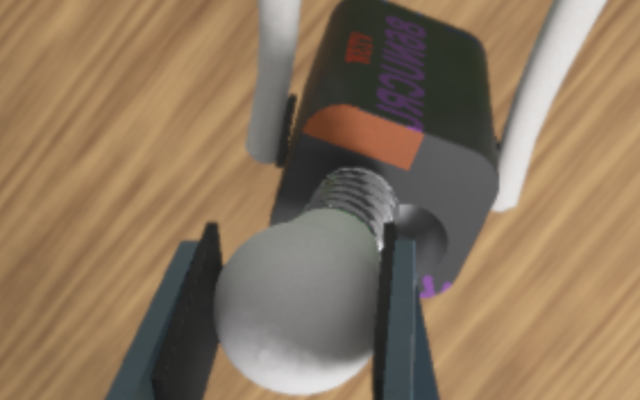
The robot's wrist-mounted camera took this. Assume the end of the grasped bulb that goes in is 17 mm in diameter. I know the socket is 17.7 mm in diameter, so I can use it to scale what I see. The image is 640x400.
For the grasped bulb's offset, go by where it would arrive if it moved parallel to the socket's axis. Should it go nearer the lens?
No

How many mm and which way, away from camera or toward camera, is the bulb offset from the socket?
11.2 mm toward the camera.

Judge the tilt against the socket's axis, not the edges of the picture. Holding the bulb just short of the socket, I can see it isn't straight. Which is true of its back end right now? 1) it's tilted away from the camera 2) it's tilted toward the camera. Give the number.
1

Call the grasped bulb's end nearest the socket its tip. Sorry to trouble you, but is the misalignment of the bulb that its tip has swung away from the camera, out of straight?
No

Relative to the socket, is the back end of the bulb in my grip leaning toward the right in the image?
No

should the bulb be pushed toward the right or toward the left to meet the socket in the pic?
toward the right

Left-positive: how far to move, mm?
-9.6 mm
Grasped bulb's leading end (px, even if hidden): (359, 202)
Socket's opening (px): (404, 242)
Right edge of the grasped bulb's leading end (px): (397, 210)
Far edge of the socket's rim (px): (400, 278)
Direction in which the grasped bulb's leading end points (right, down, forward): [0.22, -0.51, 0.83]
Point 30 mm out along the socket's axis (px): (400, 330)
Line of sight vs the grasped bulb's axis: 34°
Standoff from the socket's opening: 5.2 mm
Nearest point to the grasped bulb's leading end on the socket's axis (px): (403, 256)
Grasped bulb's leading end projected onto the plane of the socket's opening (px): (361, 189)
